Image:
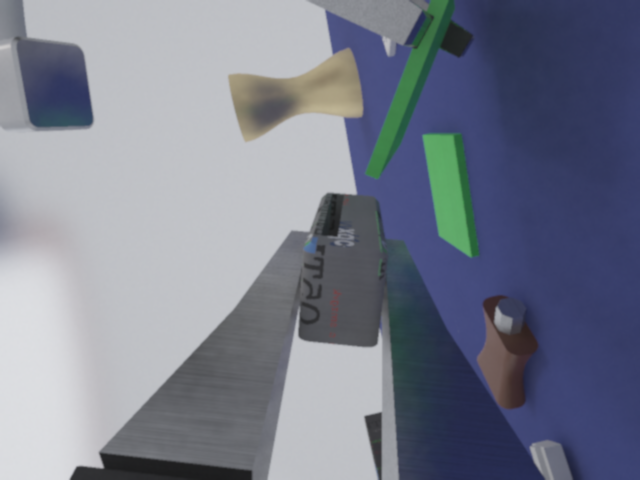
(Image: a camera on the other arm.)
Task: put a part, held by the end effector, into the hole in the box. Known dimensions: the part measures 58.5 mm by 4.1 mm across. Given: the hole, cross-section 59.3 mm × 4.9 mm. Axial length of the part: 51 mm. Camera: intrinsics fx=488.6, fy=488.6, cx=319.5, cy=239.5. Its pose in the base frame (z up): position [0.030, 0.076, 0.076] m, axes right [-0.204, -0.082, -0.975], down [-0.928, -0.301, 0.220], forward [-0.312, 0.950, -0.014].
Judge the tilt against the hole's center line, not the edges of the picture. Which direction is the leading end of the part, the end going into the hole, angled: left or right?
left
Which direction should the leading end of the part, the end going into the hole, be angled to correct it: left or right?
right
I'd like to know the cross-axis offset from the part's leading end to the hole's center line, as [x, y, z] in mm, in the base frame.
[4.6, -4.7, 16.0]
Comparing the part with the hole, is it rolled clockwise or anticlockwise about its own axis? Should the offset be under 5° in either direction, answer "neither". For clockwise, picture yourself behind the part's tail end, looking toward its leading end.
Clockwise
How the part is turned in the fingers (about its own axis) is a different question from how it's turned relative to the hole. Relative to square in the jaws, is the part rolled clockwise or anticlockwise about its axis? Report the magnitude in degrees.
Anticlockwise, 11°
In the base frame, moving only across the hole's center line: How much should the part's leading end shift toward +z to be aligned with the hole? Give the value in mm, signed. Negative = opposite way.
16.0
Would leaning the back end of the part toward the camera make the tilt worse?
Yes
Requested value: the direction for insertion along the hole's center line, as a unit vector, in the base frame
[-0.96, 0.00, 0.27]
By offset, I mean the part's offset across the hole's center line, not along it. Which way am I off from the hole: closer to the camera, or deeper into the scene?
Deeper into the scene.
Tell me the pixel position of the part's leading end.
(385, 157)
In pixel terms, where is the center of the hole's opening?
(334, 211)
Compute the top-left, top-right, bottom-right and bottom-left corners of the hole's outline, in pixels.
(332, 193), (344, 194), (337, 237), (320, 235)
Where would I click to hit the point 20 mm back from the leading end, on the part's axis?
(407, 100)
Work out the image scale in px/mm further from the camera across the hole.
0.7
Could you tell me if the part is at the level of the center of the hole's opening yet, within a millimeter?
No
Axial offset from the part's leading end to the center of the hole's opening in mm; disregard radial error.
18.9 mm
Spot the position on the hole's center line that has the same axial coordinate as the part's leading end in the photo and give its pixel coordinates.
(339, 156)
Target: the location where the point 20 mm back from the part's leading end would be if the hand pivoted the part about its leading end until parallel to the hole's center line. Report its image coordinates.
(392, 96)
